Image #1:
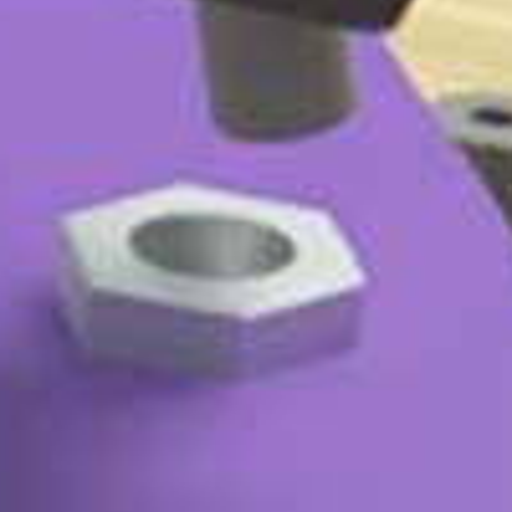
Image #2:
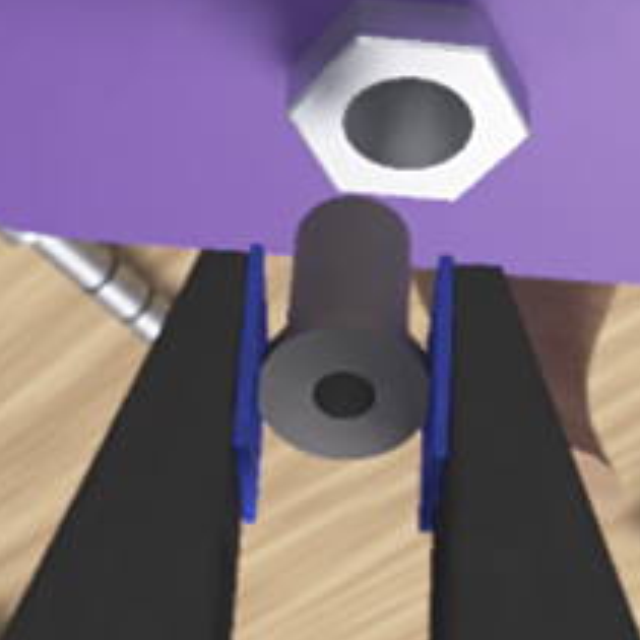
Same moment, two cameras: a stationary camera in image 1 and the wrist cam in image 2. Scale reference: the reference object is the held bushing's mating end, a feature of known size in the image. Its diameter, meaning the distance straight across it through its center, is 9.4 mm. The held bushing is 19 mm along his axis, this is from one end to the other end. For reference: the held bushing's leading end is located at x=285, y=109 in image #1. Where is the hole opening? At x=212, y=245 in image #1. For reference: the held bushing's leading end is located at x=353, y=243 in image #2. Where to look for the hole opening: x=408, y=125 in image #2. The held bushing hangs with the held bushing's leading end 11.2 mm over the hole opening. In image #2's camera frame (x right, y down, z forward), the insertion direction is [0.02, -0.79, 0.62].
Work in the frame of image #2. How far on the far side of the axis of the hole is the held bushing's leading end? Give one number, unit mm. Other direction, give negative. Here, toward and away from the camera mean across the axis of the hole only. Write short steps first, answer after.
Image #2: tip at x=353, y=243, hole at x=408, y=125
Image #1: tip at x=285, y=109, hole at x=212, y=245
Let g be the gap along the axis, d the offset away from image #2's camera, and s the offset to the right in image #2
s ≈ -4.4 mm
In image #2 it looks 9.5 mm out along the axis: 0.71 g + 0.71 d + 0.02 s = 9.5
In image #1 it looks 3.6 mm across the axis (right is positive): 0.94 d - 0.33 s = 3.6
Solving: g = 11.2 mm, d = 2.3 mm
=> 2.3

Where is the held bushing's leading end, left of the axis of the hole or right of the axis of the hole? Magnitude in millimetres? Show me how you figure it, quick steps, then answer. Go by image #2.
Tip at x=353, y=243, hole at x=408, y=125
Gap along the axis ≈ 11.2 mm
Pushed straight in, it lands at x=356, y=143
Its miss has a component of 51.8 px left
Scale that way ≈ 11.87 px/mm
Offset = 51.8 / 11.87 = 4.4 mm
=> Left, 4.4 mm

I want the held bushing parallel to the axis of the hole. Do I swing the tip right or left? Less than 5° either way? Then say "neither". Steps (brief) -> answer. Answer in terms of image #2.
Tip at x=353, y=243
10 mm back along its center line: x=348, y=320
If it were straight, that would be at x=349, y=341
The difference has a component of 1.3 px left
At about 13.06 px/mm, that's 1.3 / 13.06 = 0.1 mm
Its back end leans asin(0.1 / 10) = 1° that way, so its tip points right
=> neither

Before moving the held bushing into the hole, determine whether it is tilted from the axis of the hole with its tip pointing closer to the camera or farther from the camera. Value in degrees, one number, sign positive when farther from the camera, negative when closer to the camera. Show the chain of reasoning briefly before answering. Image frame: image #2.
Tip at x=353, y=243
10 mm back along its center line: x=348, y=320
If it were straight, that would be at x=349, y=341
The difference has a component of 18.8 px closer to the camera
At about 8.03 px/mm, that's 18.8 / 8.03 = 2.3 mm
Its back end leans asin(2.3 / 10) = 13° that way, so its tip points farther from the camera
=> 13

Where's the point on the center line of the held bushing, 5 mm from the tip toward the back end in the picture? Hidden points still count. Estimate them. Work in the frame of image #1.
x=275, y=38

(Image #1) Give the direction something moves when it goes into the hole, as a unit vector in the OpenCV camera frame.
[-0.01, 0.87, 0.48]

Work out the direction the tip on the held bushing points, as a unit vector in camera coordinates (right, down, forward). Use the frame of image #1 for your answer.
[0.22, 0.83, 0.51]

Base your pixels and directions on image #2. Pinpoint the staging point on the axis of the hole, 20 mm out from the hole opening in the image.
x=407, y=311

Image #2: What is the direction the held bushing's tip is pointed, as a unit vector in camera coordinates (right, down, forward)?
[0.03, -0.62, 0.78]

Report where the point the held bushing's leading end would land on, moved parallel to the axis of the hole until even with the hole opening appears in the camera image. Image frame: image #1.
x=266, y=271

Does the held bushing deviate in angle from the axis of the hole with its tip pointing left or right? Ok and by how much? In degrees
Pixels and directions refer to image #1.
Right, 13°

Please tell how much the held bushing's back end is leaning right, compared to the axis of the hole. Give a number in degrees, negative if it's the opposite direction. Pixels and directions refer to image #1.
-13

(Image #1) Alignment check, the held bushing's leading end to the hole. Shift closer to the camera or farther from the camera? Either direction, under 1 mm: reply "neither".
Farther
